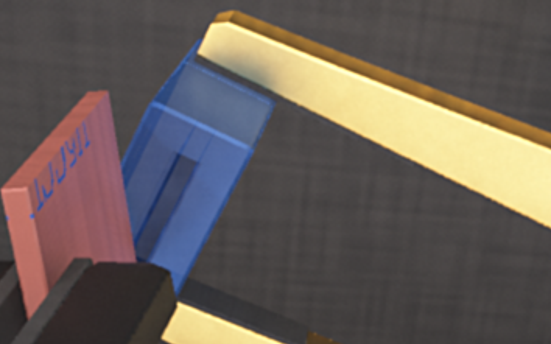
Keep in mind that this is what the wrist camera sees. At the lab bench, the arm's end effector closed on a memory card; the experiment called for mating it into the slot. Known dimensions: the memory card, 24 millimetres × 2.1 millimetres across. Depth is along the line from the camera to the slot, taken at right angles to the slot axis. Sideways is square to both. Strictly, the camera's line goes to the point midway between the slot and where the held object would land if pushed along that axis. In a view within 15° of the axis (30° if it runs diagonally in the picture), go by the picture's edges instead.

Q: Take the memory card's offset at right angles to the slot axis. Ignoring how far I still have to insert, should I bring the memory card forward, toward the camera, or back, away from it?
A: I should bring it back.

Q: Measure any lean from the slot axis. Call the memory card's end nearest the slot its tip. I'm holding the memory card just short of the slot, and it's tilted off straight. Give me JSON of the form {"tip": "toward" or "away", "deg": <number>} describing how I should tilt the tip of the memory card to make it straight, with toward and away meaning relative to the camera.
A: {"tip": "toward", "deg": 9}

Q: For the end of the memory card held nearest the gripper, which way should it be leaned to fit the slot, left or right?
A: left

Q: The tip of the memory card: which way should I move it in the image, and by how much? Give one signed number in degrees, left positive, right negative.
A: -2°

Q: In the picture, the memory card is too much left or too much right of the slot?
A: Too much left

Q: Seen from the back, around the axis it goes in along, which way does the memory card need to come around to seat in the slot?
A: Clockwise
